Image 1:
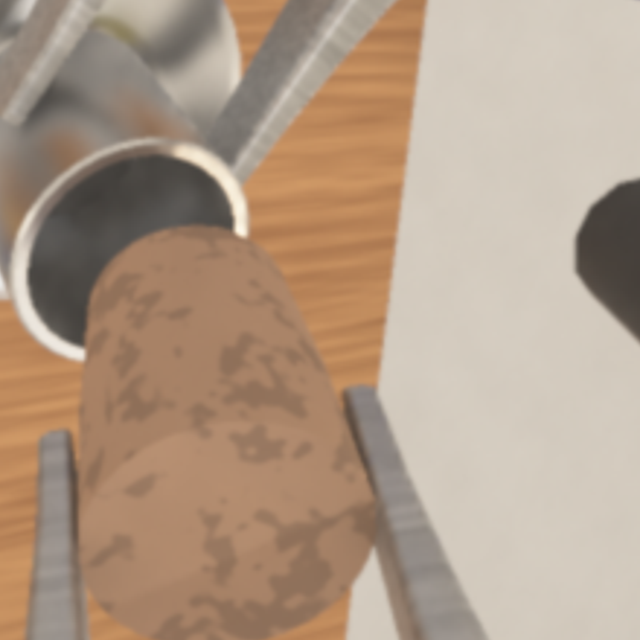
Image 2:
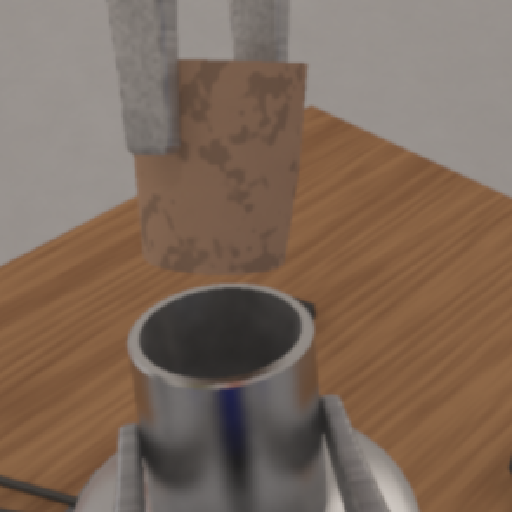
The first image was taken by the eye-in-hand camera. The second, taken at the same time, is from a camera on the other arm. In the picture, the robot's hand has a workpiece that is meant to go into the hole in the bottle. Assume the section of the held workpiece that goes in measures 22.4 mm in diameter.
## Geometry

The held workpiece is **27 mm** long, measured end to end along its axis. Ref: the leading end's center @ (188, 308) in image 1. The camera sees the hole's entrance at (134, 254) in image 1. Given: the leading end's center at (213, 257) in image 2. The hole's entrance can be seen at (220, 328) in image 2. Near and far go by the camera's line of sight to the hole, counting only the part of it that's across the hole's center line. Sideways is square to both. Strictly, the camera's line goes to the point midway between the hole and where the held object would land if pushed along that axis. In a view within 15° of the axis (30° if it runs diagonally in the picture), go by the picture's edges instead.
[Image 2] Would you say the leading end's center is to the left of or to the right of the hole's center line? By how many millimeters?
0 mm

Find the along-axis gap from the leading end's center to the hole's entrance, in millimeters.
12 mm

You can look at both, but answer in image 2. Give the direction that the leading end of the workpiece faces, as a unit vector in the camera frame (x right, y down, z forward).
[-0.03, 1.00, 0.01]

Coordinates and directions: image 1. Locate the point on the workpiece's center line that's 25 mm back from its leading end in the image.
(225, 522)

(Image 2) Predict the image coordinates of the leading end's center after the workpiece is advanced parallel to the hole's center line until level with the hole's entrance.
(222, 335)

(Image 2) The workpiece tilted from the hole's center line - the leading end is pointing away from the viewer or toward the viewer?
Toward

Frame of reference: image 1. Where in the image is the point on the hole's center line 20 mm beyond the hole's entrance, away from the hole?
(210, 377)

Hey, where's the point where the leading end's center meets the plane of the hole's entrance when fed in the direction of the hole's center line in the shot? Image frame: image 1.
(144, 240)

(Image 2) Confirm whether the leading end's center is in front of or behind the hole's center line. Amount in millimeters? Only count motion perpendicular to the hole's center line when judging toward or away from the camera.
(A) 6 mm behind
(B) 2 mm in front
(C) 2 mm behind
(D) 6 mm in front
B

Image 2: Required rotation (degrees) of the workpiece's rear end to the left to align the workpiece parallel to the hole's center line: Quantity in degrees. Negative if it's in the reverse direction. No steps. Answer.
8

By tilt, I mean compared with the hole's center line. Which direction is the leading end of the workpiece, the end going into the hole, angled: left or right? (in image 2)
left

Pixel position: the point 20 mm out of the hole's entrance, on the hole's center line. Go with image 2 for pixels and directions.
(205, 197)

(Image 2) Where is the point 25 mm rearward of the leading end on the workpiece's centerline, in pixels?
(219, 73)

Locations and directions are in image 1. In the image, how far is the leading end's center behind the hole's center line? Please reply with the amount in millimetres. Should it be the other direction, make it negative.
-1

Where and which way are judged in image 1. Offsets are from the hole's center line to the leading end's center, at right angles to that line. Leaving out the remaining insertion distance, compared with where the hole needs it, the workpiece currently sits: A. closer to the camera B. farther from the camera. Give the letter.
A
